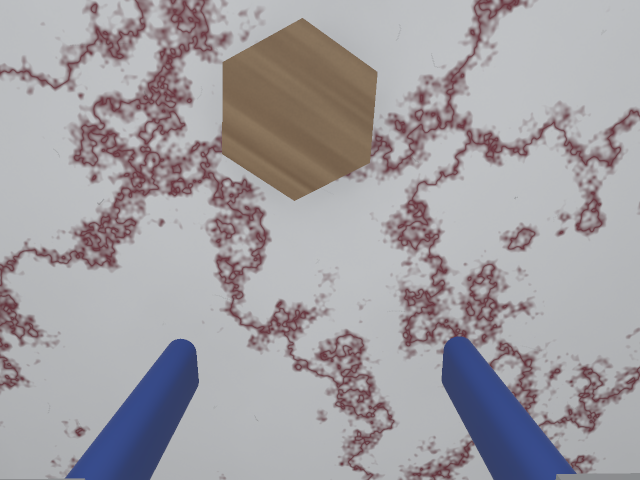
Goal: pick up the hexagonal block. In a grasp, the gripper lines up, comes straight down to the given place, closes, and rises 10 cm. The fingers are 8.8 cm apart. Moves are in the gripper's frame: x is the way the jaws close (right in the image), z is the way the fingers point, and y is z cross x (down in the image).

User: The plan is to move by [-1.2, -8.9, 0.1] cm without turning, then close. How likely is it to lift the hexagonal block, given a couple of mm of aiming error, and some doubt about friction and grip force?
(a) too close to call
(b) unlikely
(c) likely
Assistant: b

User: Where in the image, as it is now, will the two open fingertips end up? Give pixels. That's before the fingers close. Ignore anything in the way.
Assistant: [140, 106] and [421, 104]

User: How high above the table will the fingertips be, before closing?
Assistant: 2.3 cm

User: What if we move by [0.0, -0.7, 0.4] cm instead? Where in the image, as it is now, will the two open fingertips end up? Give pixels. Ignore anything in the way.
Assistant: [199, 343] and [440, 341]
